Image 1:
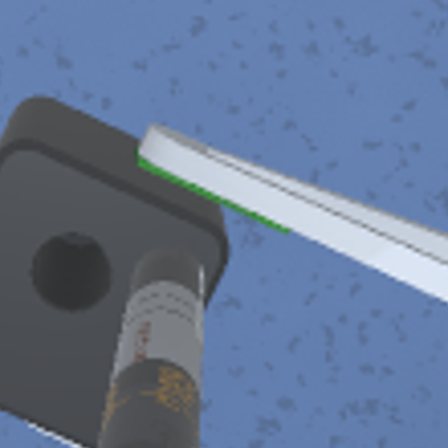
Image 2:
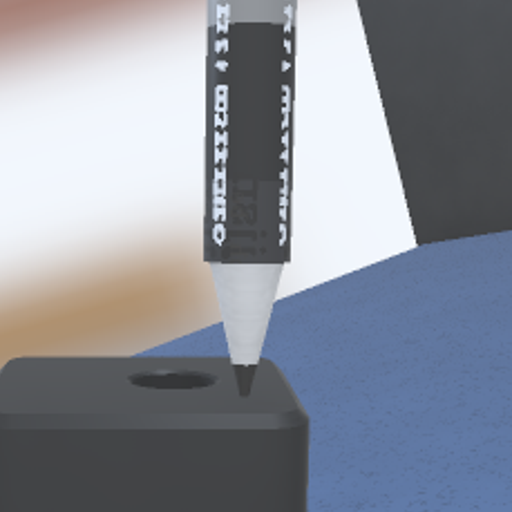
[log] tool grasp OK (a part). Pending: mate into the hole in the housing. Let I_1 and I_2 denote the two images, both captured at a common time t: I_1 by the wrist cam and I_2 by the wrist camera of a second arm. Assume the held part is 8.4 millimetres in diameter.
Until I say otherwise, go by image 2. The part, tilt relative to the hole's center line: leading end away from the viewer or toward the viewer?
Toward

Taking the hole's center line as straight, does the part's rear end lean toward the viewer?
No

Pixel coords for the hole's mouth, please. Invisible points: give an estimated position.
[173, 379]

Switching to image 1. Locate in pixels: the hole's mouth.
[72, 272]

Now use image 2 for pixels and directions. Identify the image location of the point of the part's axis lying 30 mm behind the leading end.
[250, 82]

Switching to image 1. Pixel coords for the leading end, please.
[171, 260]

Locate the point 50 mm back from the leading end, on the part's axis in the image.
[160, 352]

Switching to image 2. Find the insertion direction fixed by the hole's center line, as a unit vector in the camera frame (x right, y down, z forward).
[0.00, 0.98, 0.19]

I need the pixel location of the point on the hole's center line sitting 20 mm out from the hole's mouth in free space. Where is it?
[174, 189]

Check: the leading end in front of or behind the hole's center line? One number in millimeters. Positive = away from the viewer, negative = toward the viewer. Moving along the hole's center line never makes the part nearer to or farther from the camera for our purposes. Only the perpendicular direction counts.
-10

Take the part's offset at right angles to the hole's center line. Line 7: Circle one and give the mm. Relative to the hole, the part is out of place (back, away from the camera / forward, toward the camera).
Forward, toward the camera, 10 mm

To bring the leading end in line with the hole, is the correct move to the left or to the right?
Left

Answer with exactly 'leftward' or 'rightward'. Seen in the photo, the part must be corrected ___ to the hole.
leftward

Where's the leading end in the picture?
[244, 396]

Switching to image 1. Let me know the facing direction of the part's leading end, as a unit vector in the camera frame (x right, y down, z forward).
[0.05, -0.19, 0.98]

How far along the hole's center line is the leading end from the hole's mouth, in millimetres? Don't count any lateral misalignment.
0 mm

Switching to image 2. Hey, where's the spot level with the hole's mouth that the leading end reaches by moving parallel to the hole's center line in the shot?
[244, 400]

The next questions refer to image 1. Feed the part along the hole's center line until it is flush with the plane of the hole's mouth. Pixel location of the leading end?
[171, 259]

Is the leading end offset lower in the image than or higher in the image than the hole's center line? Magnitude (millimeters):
Higher, 2 mm

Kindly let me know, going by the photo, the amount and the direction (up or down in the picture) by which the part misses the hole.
Up, 2 mm

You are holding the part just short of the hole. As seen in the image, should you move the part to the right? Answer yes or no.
No

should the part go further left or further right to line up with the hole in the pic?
further left
